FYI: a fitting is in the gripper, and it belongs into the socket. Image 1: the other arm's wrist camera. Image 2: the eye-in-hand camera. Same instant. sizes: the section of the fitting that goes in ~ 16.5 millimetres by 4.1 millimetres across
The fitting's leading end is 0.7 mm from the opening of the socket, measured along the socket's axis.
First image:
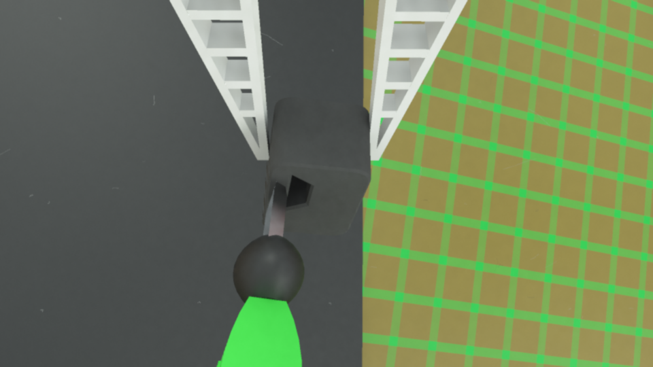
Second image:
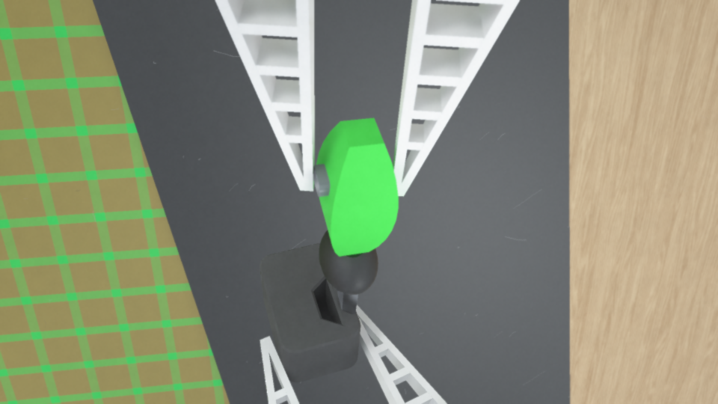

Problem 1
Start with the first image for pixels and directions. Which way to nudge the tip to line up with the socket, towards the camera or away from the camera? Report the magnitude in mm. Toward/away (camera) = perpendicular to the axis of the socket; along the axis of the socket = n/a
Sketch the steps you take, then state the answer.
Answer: The first image: tip at [278, 192], socket at [298, 195]
The second image: tip at [343, 300], socket at [325, 301]
Let g be the gap along the axis, d the offset away from the first image's camera, and s the offset to the right in the first image
s ≈ -5.9 mm
In the first image it looks -0.6 mm out along the axis: 0.87 g + 0.49 d + 0.01 s = -0.6
In the second image it looks 0.3 mm out along the axis: 0.52 g + 0.79 d - 0.31 s = 0.3
Solving: g = 0.7 mm, d = -2.4 mm
Final answer: Away, 2.4 mm

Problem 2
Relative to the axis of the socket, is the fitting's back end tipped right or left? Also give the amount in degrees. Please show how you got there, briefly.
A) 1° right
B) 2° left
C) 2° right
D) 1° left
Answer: Tip at [278, 192]
30 mm back along its center line: [266, 291]
If it were straight, that would be at [271, 290]
The difference has a component of 4.9 px left
At about 3.81 px/mm, that's 4.9 / 3.81 = 1.3 mm
Its back end leans asin(1.3 / 30) = 2° that way, so its tip points right
Final answer: B

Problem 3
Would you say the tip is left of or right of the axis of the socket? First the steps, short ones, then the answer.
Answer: Tip at [278, 192], socket at [298, 195]
Gap along the axis ≈ 0.7 mm
Pushed straight in, it lands at [278, 189]
Its miss has a component of 20.2 px left
Scale that way ≈ 3.42 px/mm
Offset = 20.2 / 3.42 = 5.9 mm
Final answer: Left

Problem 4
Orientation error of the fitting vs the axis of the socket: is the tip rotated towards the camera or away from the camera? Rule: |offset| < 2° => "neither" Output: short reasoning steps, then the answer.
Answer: If it were straight, the fitting would be seen about 60° from end-on
It's seen about 61° from end-on
Its back end leans 61 - 60 = 1° away from the camera, so its tip points towards the camera
Final answer: neither

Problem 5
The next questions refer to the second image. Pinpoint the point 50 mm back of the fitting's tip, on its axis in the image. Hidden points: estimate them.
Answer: [353, 206]

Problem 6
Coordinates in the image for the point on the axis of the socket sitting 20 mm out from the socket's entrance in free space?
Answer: [326, 269]

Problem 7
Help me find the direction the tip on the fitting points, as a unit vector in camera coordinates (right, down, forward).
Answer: [-0.08, 0.67, 0.73]

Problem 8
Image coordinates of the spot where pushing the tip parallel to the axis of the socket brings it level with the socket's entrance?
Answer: [343, 301]

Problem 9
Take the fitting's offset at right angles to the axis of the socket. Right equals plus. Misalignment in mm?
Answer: 6.4 mm

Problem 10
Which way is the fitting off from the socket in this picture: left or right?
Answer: right
